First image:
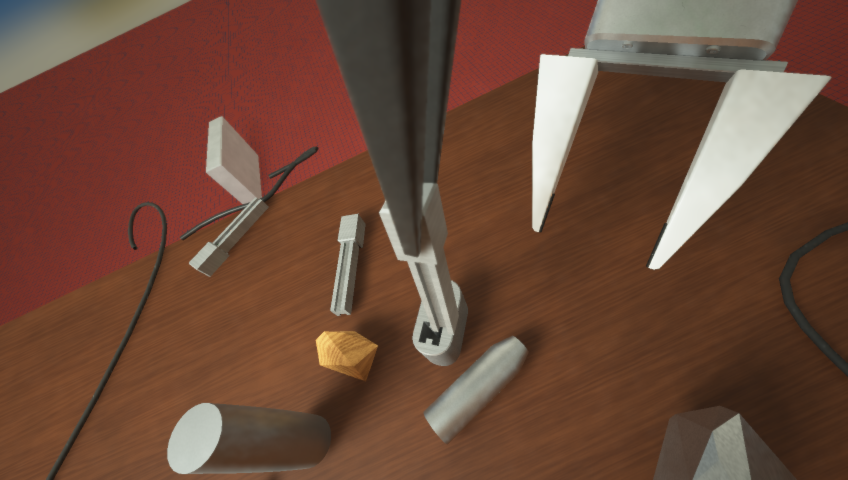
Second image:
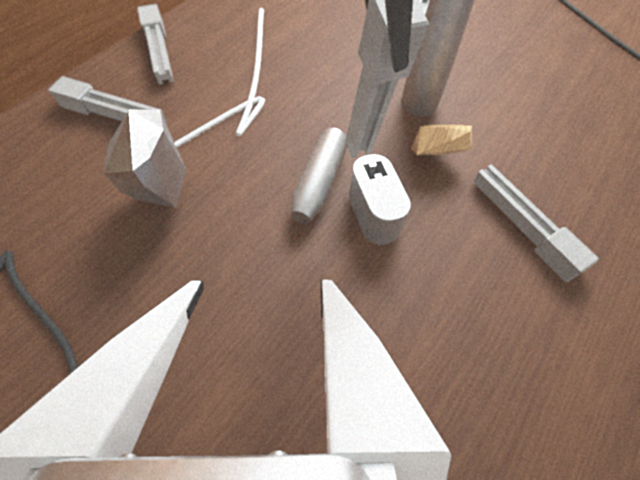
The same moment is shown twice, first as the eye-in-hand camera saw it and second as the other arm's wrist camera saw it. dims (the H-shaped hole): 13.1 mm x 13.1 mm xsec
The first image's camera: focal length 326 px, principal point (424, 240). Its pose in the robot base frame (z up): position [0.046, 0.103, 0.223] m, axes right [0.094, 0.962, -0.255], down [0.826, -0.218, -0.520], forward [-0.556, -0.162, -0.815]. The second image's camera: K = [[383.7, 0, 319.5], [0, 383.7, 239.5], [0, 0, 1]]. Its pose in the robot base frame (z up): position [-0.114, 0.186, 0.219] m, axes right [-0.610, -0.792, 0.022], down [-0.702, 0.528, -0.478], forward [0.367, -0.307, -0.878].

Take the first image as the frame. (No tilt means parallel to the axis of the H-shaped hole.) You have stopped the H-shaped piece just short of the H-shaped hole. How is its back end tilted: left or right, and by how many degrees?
Right, 3°

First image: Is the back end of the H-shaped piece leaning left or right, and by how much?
Right, 3°

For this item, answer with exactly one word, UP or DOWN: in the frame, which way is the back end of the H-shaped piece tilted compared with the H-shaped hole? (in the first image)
UP

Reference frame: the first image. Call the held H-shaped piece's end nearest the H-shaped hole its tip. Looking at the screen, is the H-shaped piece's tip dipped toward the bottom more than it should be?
Yes

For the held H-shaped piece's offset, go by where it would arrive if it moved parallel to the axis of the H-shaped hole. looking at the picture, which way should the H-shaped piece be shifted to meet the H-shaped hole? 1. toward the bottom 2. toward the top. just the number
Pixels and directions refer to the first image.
2
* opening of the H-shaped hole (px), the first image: (431, 333)
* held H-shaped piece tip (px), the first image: (446, 323)
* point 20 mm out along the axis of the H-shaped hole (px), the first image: (422, 323)
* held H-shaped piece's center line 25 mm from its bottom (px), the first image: (438, 297)
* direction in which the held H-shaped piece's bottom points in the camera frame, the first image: [0.19, 0.67, 0.72]
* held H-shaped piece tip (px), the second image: (358, 147)
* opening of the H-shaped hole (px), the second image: (375, 170)
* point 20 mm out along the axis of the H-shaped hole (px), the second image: (380, 147)
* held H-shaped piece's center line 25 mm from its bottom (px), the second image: (366, 119)
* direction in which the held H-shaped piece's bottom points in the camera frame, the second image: [-0.07, 0.31, 0.95]
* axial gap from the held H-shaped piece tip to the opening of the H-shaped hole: 26 mm
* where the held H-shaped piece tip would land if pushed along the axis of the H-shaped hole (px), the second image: (353, 176)
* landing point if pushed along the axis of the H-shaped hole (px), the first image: (454, 336)
